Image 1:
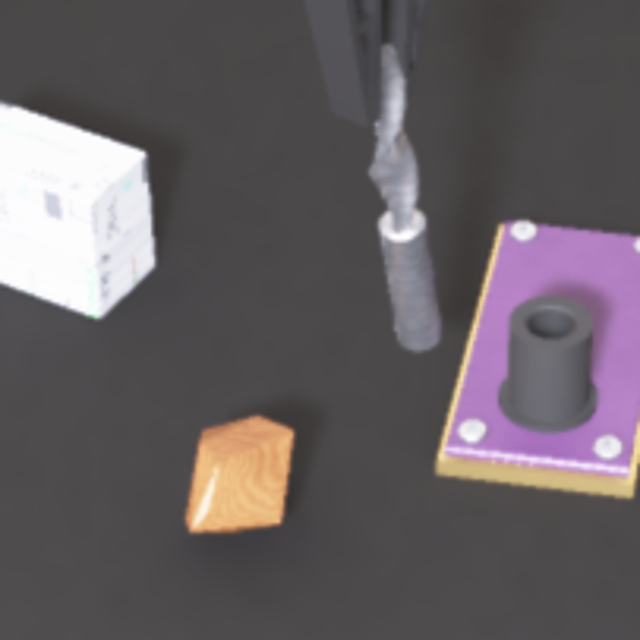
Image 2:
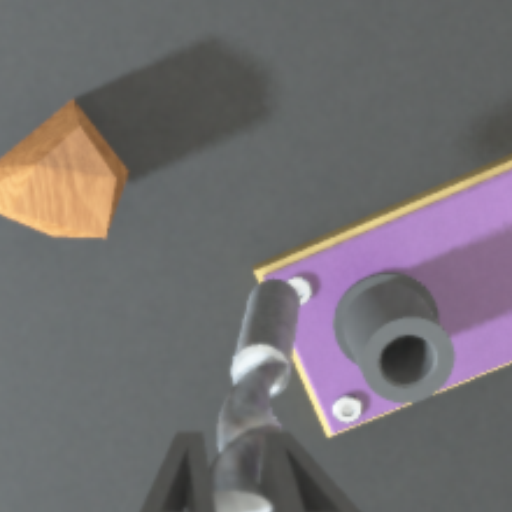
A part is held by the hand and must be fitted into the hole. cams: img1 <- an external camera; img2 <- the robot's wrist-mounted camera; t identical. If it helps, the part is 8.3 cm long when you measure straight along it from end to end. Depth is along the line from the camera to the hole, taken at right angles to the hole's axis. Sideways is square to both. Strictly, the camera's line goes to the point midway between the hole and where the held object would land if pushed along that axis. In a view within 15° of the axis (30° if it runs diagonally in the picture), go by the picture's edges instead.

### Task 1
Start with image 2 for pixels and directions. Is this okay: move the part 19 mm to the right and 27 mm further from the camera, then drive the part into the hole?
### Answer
Not yet. Tilt the part's tail end 9° to the right and 5° further from the camera, pivoting on its leading end. Then make that move, and push it straight in.
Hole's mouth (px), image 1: (551, 321)
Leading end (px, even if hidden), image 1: (420, 337)
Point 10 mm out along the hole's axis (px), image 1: (552, 287)
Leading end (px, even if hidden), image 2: (274, 301)
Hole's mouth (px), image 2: (408, 360)
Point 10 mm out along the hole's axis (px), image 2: (419, 380)
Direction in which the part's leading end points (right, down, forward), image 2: [0.18, -0.35, 0.92]
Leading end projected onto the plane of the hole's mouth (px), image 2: (270, 288)
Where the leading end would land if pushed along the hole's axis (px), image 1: (420, 363)
